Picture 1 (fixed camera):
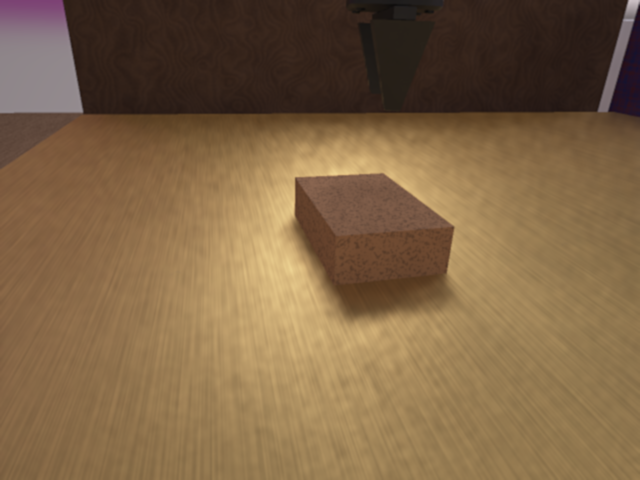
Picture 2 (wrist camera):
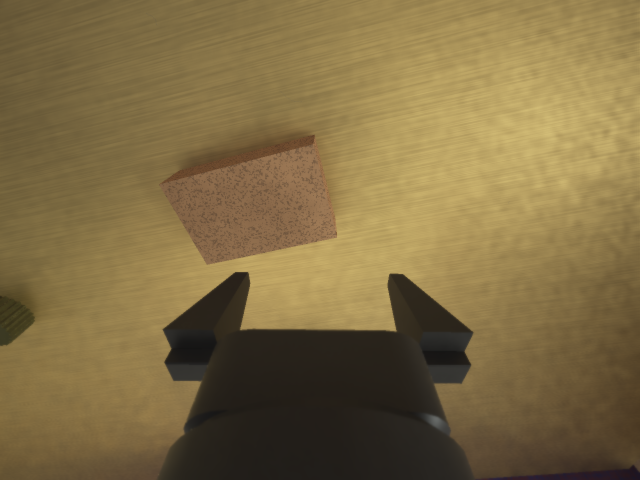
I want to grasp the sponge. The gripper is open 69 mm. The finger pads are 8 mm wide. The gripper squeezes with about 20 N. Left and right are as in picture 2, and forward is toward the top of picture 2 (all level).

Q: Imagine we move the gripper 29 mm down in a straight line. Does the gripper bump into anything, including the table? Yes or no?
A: No
